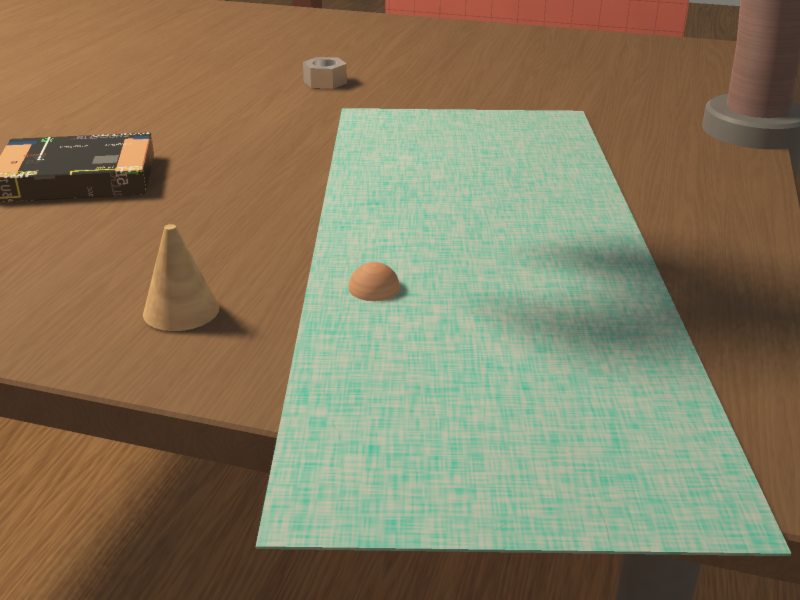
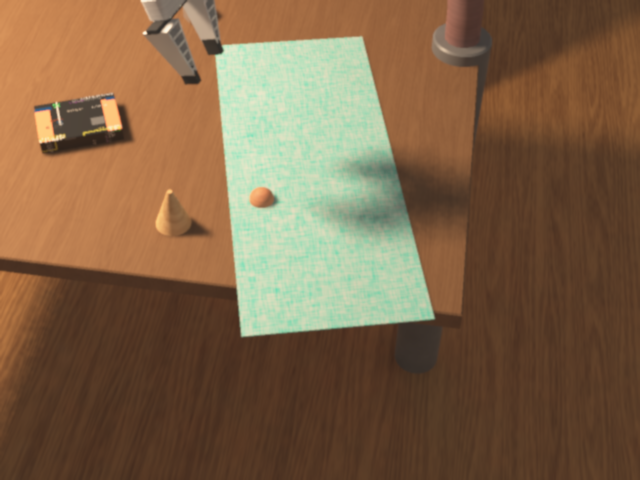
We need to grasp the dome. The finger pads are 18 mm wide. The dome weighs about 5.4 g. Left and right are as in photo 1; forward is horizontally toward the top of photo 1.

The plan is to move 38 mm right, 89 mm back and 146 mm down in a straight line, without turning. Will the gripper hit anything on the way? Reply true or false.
false
